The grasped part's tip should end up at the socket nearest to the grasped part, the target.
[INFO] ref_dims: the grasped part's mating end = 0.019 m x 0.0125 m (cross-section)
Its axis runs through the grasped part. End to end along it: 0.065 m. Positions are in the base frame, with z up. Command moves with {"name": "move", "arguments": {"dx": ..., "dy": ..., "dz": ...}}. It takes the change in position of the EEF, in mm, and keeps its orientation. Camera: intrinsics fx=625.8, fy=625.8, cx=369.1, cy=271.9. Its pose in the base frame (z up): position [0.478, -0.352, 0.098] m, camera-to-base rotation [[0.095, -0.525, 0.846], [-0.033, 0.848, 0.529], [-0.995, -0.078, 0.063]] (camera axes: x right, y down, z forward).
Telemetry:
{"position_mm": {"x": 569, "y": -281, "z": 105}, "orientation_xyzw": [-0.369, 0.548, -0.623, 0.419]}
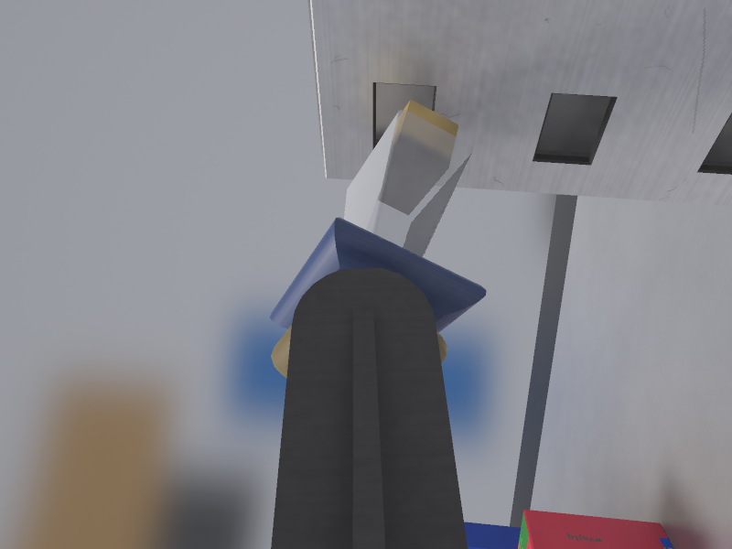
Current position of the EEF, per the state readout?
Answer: {"x": 569, "y": -281, "z": 105}
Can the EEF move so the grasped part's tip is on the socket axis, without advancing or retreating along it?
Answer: {"name": "move", "arguments": {"dx": 0, "dy": 0, "dz": 3}}
